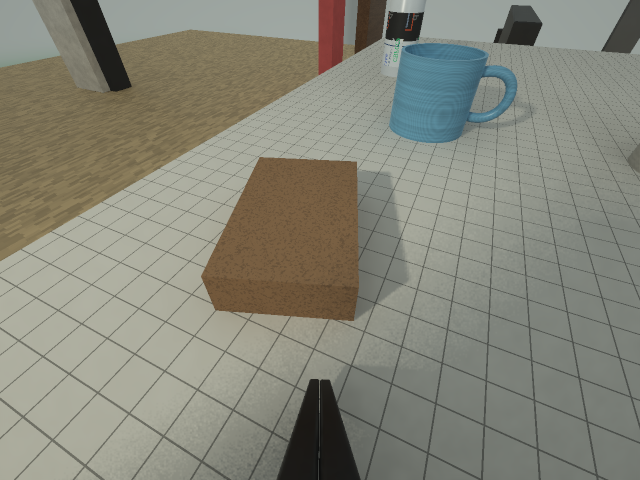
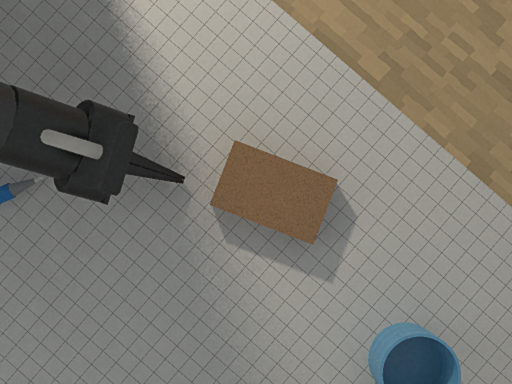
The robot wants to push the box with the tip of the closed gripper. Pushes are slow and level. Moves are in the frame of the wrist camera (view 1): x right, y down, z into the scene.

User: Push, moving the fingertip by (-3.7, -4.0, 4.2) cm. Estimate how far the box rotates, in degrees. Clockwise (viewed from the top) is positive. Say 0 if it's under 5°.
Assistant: 11
